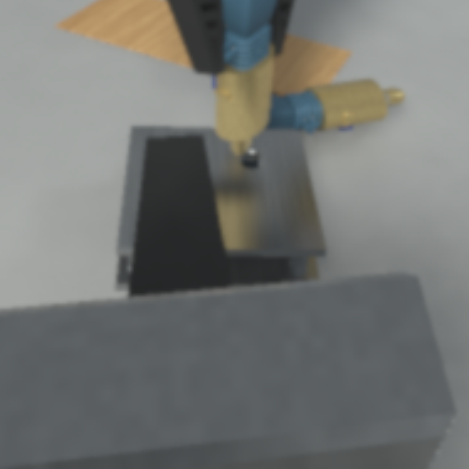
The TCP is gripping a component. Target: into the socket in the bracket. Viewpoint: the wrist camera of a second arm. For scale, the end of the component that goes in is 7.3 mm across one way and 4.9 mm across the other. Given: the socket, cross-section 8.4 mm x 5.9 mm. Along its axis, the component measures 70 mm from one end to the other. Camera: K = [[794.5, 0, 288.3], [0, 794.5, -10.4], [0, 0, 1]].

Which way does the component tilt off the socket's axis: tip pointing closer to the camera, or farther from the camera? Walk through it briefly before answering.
If it were straight, the component would be seen about 55° from end-on
It's seen about 45° from end-on
Its tail end leans 55 - 45 = 10° closer to the camera, so its tip points farther from the camera
Final answer: farther

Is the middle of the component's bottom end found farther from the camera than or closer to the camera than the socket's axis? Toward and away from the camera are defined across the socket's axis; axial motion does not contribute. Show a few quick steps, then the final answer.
Tip at [240, 149], socket at [250, 159]
Gap along the axis ≈ 0.6 mm
Pushed straight in, it lands at [240, 151]
Its miss has a component of 7.0 px farther from the camera
Scale that way ≈ 1.97 px/mm
Offset = 7.0 / 1.97 = 3.6 mm
Final answer: farther

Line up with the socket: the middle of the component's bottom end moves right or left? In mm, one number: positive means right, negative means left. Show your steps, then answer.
Tip at [240, 149], socket at [250, 159]
Gap along the axis ≈ 0.6 mm
Pushed straight in, it lands at [240, 151]
Its miss has a component of 10.8 px left
Scale that way ≈ 3.33 px/mm
Offset = 10.8 / 3.33 = 3.2 mm
Final answer: 3.2
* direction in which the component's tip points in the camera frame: [-0.07, 0.83, 0.55]
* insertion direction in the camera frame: [-0.11, 0.91, 0.39]
